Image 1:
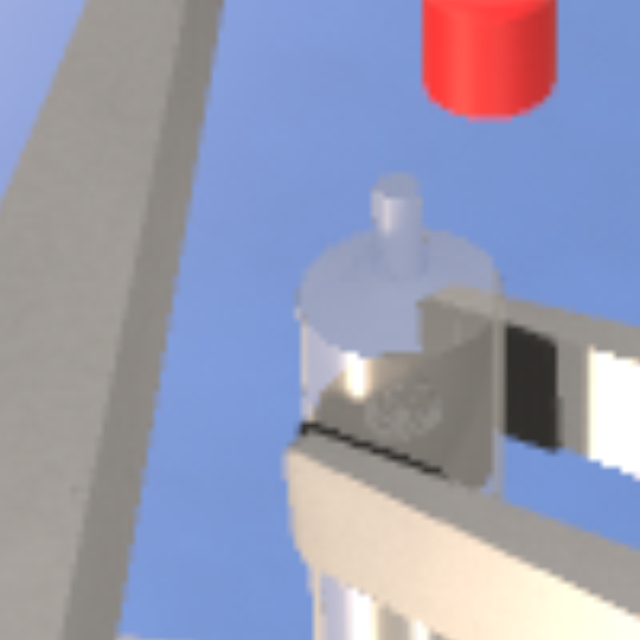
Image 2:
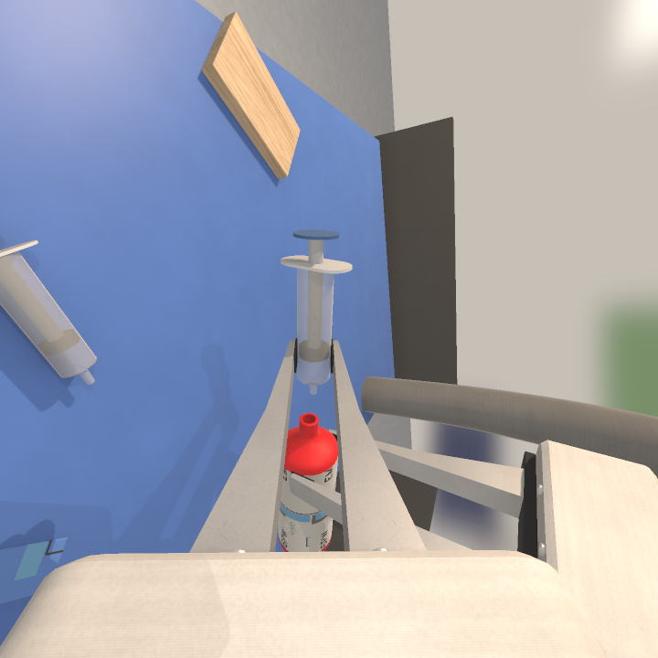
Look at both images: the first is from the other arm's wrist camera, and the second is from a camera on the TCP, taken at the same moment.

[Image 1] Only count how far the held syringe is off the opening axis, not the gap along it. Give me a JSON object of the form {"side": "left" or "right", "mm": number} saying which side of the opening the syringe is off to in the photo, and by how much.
{"side": "left", "mm": 8.6}

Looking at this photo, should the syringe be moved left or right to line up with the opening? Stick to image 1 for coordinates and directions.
It should be moved right.

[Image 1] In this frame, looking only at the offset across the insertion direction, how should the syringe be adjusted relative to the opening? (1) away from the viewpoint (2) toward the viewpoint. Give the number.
2

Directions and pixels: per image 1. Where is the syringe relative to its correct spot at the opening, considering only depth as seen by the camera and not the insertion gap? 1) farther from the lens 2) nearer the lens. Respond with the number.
1

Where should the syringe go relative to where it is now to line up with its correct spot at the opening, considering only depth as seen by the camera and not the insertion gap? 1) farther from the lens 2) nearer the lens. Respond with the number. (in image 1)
2
